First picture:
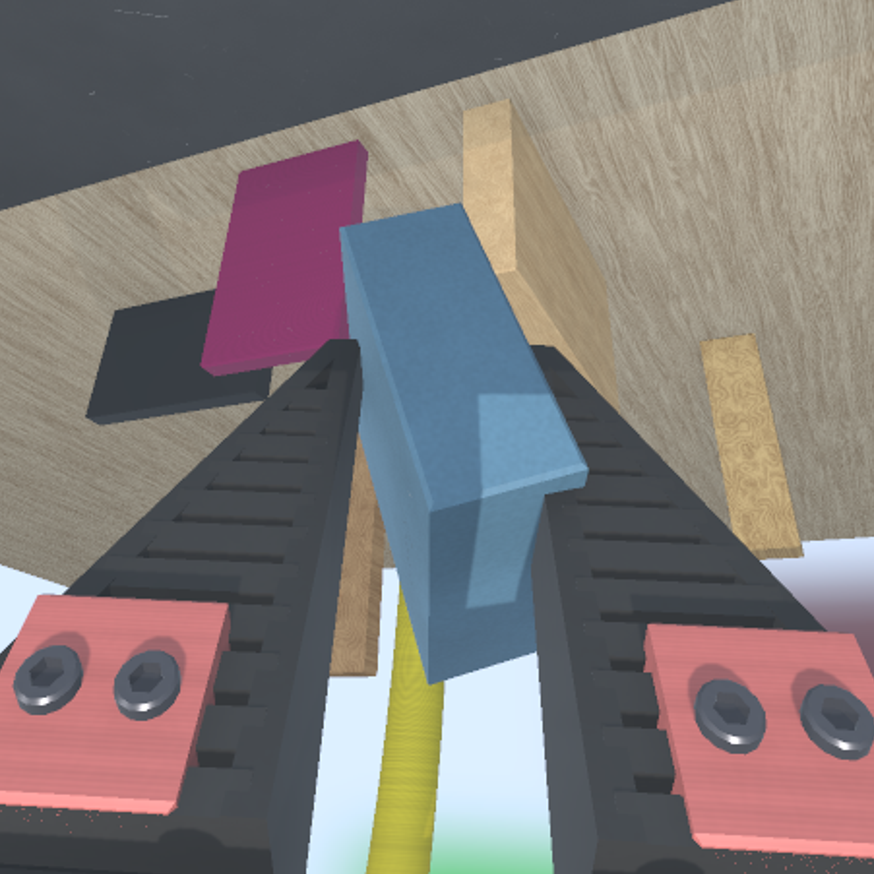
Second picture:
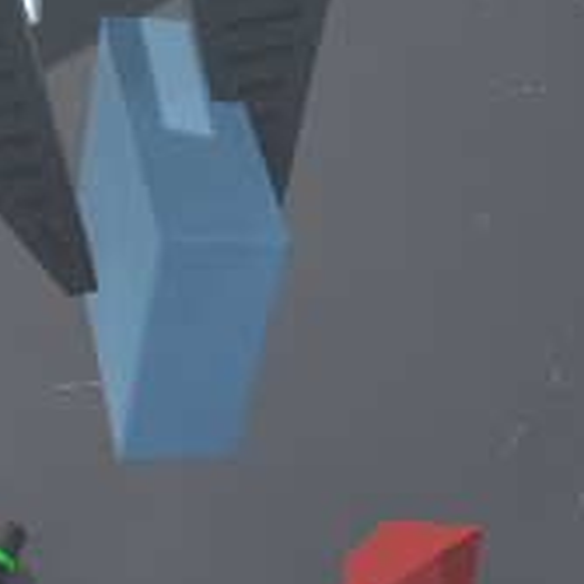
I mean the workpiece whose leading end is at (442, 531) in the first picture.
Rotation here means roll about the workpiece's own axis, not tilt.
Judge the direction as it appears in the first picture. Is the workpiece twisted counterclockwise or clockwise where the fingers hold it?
Counterclockwise

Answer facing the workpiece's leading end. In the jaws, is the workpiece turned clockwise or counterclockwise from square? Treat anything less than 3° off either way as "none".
Clockwise
